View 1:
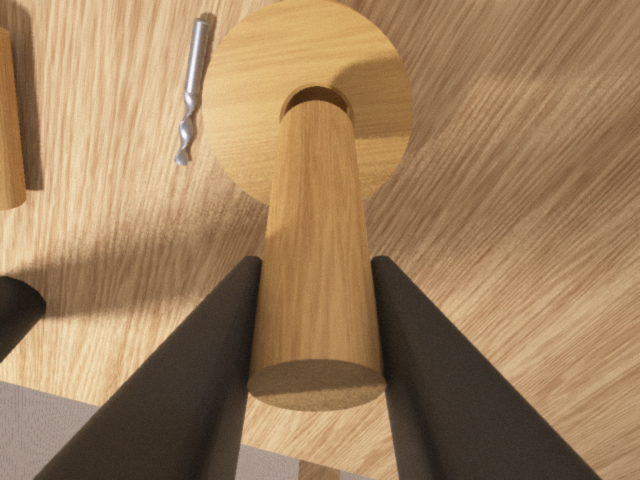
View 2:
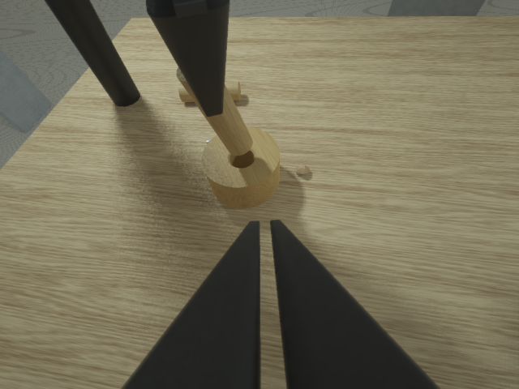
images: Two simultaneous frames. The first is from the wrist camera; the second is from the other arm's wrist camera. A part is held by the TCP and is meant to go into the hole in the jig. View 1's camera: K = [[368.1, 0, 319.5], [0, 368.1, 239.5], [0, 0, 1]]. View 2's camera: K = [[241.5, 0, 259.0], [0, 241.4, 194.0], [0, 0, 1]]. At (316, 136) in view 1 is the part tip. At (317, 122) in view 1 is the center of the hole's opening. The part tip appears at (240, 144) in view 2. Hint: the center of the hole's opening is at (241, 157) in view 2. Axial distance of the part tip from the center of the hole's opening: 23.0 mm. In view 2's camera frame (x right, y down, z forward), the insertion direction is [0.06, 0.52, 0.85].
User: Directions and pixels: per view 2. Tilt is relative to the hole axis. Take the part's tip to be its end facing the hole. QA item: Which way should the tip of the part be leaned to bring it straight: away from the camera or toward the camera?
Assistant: The tip should be leaned 4° toward the camera.

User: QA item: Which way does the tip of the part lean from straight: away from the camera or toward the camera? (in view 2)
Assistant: The tip leans 4° away from the camera.
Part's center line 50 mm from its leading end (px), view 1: (316, 221)
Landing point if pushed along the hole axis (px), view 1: (318, 120)
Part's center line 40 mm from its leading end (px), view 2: (226, 121)
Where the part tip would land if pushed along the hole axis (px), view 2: (242, 157)

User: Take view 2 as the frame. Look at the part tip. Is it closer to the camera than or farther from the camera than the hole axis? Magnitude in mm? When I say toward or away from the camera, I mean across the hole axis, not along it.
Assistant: Closer, 0.4 mm

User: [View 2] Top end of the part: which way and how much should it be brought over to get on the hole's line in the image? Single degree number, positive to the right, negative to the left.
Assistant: 13°

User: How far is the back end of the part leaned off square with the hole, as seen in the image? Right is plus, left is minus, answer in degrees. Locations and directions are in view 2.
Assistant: -13°
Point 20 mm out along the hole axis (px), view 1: (315, 136)
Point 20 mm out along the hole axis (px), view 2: (239, 146)

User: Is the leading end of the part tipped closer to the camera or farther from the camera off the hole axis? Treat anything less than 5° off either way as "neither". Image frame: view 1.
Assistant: Closer

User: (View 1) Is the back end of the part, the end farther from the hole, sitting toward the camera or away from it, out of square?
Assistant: Away from it
